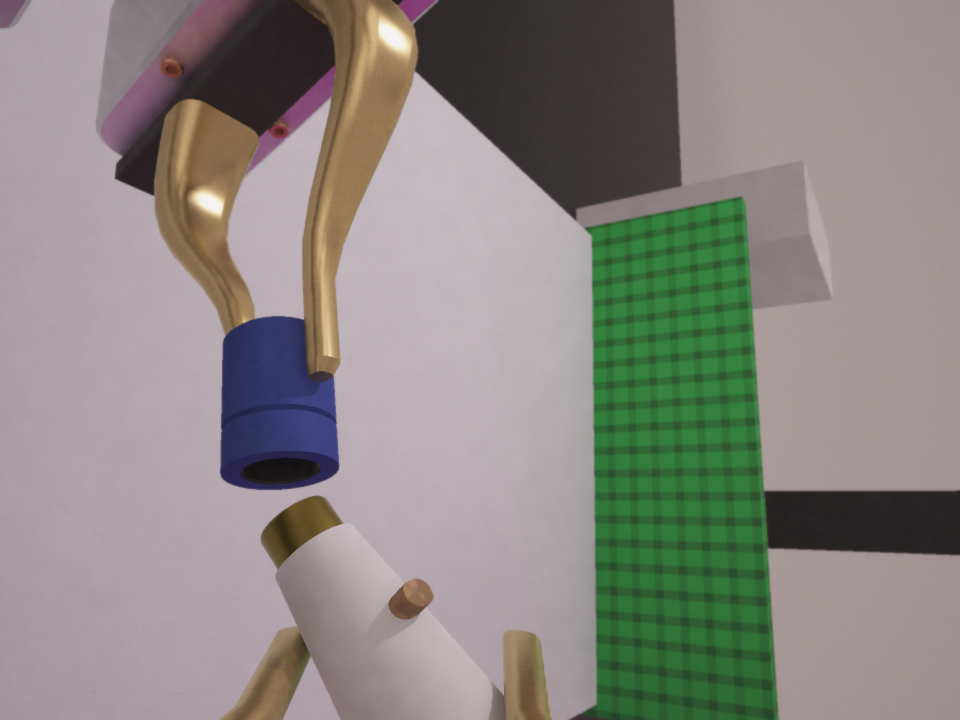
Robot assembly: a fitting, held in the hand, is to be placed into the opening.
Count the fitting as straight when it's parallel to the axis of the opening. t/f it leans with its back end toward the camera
true
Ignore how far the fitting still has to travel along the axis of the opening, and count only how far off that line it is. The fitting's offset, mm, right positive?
1.6 mm
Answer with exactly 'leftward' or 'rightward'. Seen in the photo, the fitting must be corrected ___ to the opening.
leftward
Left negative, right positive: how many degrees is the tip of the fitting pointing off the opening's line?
-28°
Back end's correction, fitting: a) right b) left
b
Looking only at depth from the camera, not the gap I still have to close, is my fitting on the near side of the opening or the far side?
It's on the near side.
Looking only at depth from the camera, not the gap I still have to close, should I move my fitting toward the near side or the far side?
Toward the far side.
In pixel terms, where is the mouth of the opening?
(281, 471)
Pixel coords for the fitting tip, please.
(293, 519)
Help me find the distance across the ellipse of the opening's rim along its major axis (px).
76 px
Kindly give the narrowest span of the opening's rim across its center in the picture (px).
25 px
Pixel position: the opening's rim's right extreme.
(318, 469)
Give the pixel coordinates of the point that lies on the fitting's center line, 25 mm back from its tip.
(397, 677)
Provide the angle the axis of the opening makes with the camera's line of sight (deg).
70 degrees
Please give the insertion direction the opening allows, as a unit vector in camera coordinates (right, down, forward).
[-0.15, -0.88, 0.45]
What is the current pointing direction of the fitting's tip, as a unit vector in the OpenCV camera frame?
[-0.61, -0.70, 0.37]
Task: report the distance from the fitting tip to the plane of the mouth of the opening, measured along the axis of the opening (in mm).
11.6 mm
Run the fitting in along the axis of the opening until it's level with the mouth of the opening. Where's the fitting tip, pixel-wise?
(291, 439)
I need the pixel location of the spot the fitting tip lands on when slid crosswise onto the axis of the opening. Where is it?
(282, 544)
